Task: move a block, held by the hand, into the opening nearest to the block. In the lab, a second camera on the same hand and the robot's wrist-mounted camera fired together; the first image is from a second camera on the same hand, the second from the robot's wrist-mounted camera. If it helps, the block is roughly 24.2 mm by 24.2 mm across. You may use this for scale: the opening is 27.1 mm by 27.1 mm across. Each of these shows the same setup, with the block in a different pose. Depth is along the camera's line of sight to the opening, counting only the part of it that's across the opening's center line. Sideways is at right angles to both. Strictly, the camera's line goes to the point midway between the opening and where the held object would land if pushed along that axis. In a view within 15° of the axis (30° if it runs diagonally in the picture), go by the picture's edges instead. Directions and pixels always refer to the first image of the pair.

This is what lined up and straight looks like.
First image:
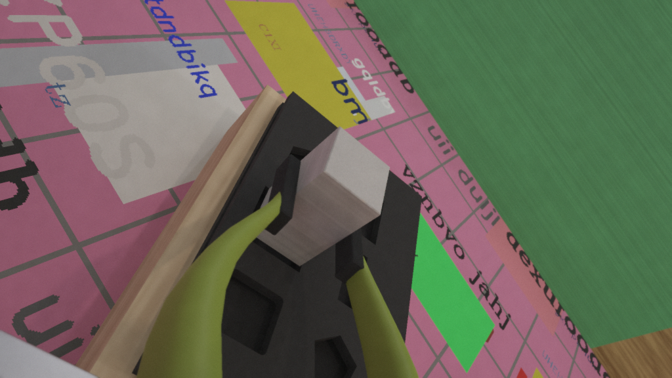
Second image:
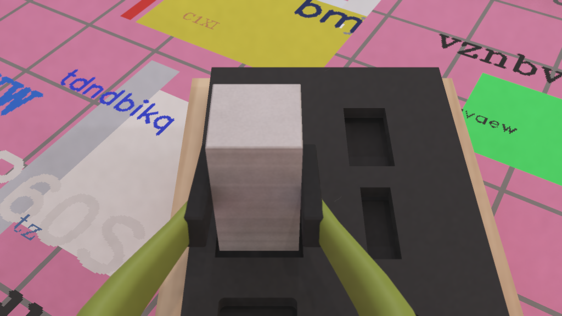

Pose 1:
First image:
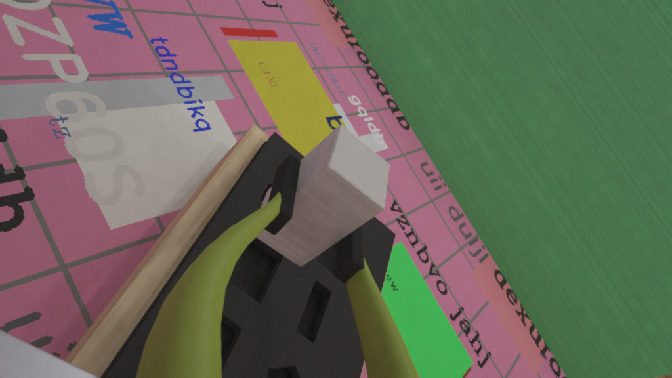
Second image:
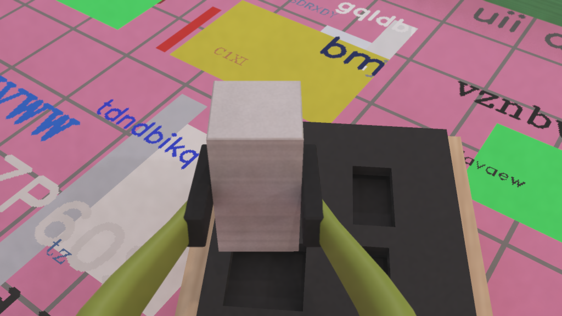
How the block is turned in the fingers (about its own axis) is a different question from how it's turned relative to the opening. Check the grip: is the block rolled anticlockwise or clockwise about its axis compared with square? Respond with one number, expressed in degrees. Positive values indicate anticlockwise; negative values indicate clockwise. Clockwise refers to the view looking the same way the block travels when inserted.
0
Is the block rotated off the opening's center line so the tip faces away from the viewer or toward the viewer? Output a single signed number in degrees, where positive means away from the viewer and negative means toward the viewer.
-3
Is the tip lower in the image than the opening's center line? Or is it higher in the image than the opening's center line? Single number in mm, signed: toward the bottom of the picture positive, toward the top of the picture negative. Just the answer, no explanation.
-2.2
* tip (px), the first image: [283, 228]
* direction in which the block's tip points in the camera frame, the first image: [-0.64, 0.51, 0.58]
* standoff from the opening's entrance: 28.9 mm

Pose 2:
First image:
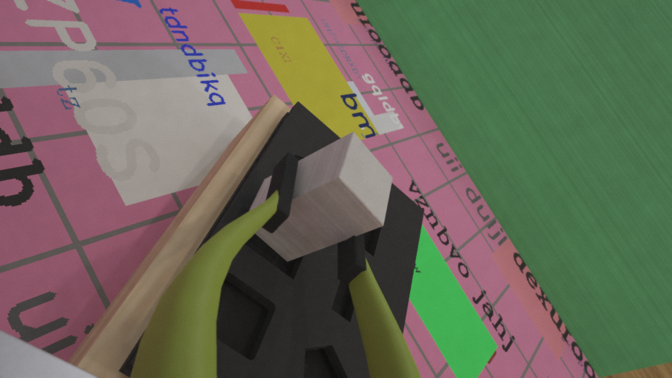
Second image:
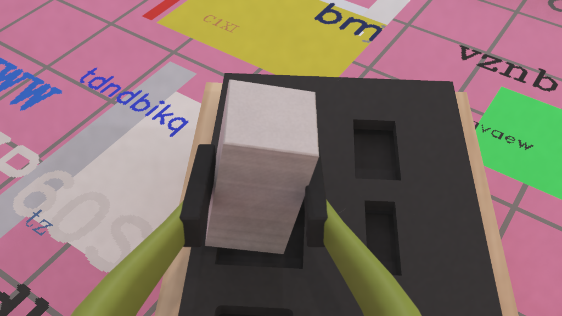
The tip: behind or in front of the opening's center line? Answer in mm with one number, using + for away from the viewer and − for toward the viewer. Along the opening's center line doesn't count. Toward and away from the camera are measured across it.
-0.4
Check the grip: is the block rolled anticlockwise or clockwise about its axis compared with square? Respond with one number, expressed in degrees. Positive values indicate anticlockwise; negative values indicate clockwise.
0
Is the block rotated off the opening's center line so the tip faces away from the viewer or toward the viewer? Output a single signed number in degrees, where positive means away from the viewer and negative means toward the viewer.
-4
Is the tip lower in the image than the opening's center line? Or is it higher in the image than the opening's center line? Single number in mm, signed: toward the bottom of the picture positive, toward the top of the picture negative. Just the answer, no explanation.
-5.4
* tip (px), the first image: [275, 220]
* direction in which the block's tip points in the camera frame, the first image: [-0.75, 0.35, 0.56]
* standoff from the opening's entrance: 3.9 mm

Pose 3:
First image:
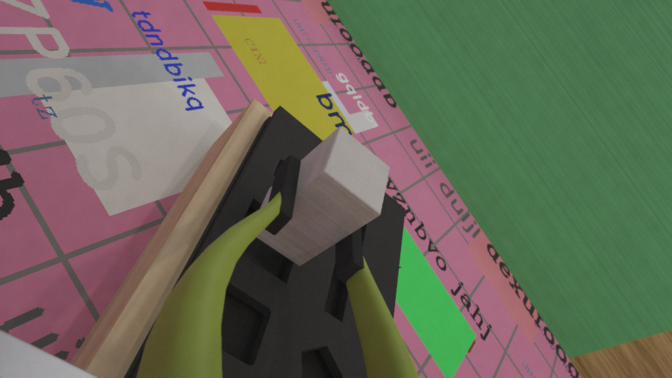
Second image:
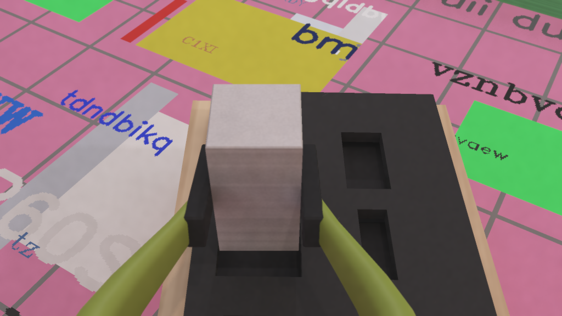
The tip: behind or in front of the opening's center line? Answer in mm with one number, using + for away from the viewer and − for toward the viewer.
1.9
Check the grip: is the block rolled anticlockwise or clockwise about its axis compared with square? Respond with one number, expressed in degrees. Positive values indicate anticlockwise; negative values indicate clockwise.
0
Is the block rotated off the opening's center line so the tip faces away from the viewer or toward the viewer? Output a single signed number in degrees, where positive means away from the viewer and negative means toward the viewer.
3
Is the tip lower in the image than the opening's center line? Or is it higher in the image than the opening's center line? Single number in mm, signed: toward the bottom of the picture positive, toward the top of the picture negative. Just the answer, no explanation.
-0.8
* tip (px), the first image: [283, 226]
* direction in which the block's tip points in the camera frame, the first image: [-0.62, 0.47, 0.63]
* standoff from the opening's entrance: 8.8 mm

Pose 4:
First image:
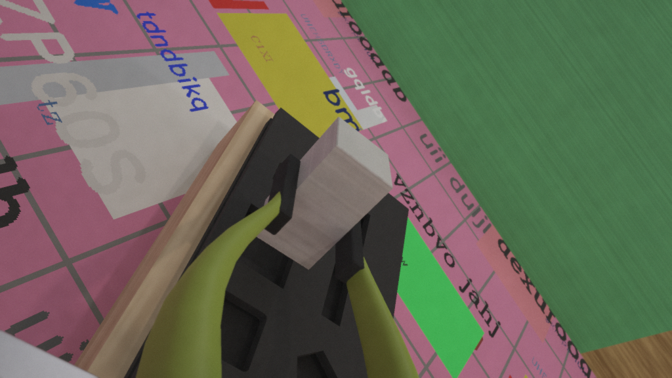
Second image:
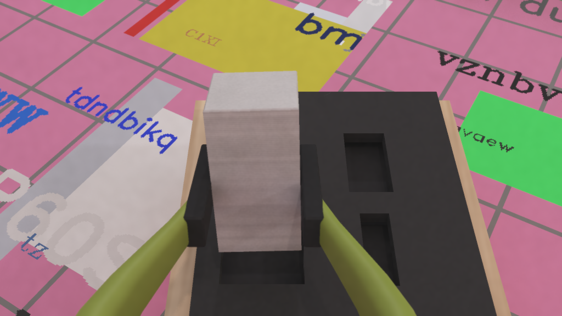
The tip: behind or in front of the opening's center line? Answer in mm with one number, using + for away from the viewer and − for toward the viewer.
-1.9
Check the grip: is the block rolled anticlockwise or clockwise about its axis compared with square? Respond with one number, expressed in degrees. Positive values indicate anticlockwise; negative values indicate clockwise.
0
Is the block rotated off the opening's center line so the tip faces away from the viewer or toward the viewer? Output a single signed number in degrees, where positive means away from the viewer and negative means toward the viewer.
-14
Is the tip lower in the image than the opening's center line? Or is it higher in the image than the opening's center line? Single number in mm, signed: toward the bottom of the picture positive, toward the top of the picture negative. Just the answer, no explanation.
0.9
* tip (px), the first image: [285, 233]
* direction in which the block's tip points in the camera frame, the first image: [-0.63, 0.66, 0.41]
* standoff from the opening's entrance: 15.0 mm
